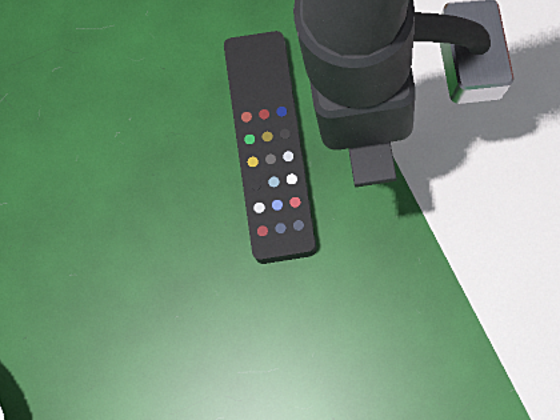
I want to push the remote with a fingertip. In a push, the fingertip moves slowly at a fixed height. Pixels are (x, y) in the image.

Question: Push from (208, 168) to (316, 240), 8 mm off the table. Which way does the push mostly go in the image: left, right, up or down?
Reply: right

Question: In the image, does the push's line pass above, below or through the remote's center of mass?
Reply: Below it

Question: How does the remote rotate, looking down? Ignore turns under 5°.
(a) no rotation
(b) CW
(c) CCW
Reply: c
